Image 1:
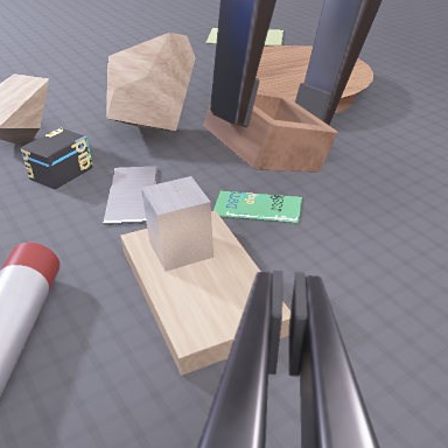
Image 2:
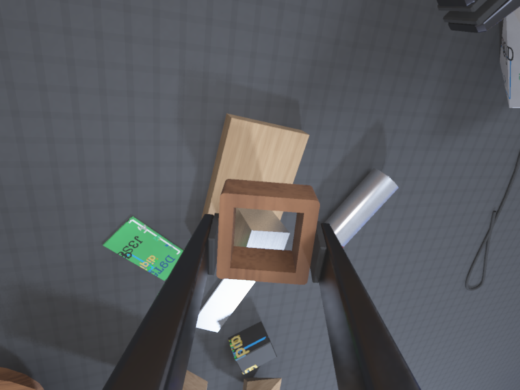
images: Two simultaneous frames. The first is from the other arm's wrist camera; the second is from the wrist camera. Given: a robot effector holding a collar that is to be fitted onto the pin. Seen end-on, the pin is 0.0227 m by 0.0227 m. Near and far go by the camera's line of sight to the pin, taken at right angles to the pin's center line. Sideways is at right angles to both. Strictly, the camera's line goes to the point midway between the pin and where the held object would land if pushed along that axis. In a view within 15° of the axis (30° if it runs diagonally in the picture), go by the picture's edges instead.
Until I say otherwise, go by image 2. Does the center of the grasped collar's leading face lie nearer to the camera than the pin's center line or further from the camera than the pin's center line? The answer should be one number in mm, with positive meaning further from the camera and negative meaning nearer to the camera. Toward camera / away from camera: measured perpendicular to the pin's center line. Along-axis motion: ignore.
-41.3
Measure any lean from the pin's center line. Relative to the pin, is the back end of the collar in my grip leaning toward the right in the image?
No
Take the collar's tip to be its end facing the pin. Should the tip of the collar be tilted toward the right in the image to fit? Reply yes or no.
no
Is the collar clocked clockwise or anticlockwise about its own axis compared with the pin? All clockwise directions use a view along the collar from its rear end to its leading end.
Anticlockwise
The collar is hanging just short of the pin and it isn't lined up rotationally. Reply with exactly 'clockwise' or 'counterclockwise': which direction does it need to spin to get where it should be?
clockwise
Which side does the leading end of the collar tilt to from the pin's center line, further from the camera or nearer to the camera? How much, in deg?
Further, 16 deg
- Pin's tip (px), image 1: [175, 194]
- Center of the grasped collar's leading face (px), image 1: [262, 149]
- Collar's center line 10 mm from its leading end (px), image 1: [272, 123]
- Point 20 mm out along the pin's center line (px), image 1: [170, 152]
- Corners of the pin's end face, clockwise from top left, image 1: [141, 187], [191, 176], [210, 201], [157, 215]
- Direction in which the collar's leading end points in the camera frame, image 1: [-0.35, 0.82, 0.44]
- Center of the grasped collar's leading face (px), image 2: [265, 221]
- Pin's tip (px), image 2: [265, 249]
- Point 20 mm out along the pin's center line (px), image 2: [280, 273]
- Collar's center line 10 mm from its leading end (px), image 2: [265, 233]
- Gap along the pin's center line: 32.6 mm
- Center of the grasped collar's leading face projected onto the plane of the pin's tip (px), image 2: [240, 186]
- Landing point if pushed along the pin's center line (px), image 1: [261, 223]
